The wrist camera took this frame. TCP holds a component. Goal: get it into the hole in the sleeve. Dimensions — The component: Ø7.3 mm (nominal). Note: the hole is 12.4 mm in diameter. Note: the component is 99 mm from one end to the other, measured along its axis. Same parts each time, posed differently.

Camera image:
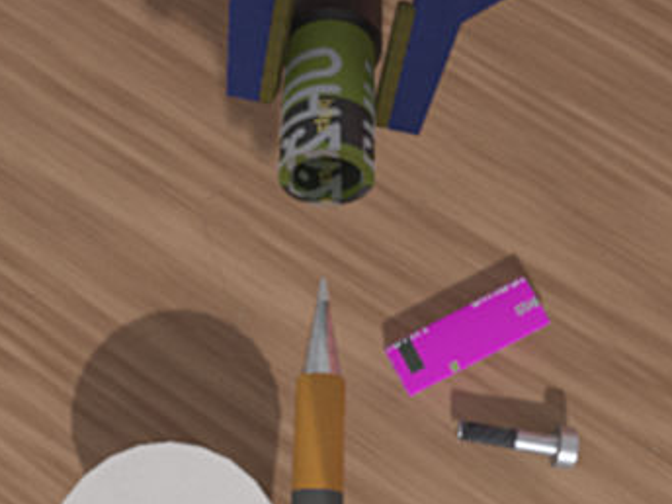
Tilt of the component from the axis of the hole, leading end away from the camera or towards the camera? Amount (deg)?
0°
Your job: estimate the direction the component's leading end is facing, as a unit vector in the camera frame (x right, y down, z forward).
[0.04, -0.92, 0.39]

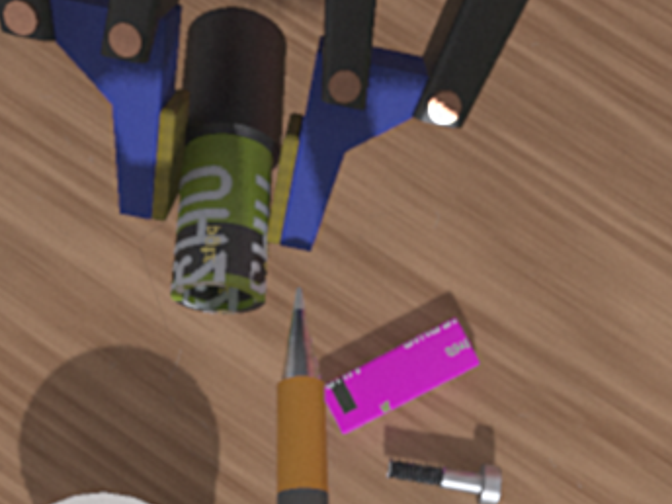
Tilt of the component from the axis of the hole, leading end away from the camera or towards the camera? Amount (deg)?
away, 9°
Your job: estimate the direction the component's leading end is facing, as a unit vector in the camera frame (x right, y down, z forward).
[-0.02, -0.90, 0.44]

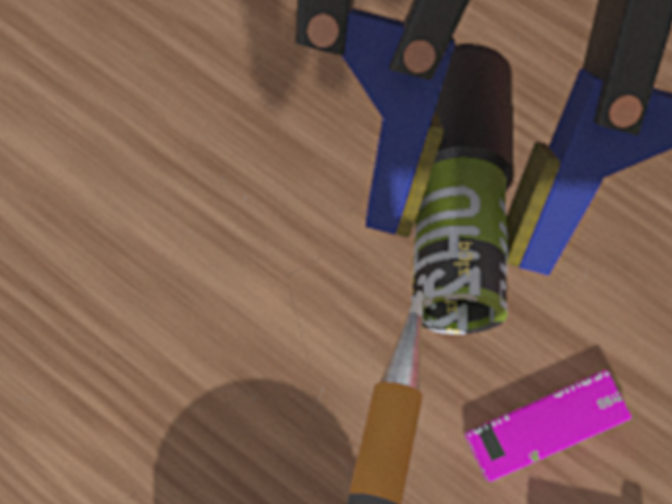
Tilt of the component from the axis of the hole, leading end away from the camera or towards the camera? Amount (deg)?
away, 2°
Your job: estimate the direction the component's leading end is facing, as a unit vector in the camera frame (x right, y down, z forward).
[0.25, -0.89, 0.39]
